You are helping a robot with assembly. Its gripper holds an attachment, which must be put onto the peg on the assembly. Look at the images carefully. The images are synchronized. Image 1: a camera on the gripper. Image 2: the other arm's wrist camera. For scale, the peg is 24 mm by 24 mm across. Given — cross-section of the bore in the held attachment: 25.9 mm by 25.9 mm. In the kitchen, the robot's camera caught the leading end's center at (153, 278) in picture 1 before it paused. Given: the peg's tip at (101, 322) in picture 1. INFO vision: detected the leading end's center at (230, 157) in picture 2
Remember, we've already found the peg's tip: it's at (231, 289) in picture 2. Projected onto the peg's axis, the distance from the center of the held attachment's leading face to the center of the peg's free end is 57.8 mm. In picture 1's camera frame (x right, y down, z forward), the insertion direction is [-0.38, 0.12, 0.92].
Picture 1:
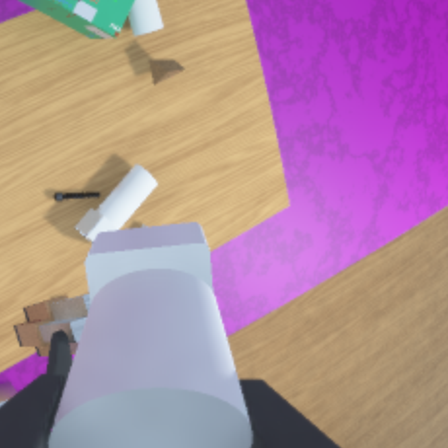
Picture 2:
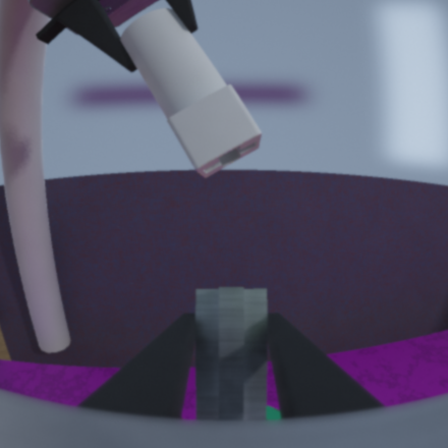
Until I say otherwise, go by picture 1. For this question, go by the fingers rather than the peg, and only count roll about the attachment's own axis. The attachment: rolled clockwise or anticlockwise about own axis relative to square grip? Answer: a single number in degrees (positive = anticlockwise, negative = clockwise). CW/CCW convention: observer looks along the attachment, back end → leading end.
7

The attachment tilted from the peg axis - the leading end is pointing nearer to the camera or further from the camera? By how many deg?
28° further

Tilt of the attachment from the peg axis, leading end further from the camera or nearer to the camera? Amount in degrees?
28° further

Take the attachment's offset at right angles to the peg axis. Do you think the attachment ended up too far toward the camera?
Yes

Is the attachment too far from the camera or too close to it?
Too close to the camera, by 2 mm.

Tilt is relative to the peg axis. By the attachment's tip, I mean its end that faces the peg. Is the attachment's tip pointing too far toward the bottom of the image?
No

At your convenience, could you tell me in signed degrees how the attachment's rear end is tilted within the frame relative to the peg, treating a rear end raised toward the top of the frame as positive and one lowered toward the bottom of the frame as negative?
-19°

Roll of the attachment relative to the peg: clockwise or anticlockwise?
Clockwise

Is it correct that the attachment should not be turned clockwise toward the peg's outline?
Yes

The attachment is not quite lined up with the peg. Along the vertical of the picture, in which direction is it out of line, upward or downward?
Upward

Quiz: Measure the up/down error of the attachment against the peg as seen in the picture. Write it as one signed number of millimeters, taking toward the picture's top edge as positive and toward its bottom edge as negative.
+11 mm
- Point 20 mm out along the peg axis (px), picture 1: (119, 320)
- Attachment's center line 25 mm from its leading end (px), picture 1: (152, 308)
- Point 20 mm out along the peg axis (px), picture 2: (231, 234)
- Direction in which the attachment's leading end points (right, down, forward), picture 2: [0.49, 0.87, 0.09]
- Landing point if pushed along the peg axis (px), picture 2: (231, 292)
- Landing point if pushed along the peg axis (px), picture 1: (92, 293)
